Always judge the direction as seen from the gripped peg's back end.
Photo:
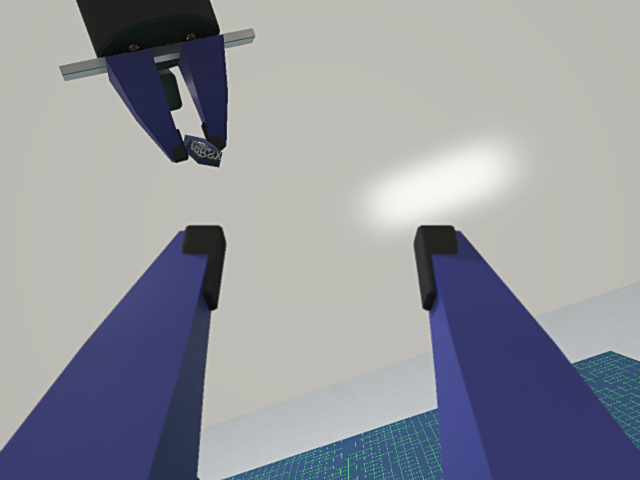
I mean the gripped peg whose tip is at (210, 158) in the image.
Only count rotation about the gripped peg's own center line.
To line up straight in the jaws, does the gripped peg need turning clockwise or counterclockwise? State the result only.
clockwise
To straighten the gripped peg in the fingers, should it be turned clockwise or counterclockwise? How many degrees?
26° clockwise
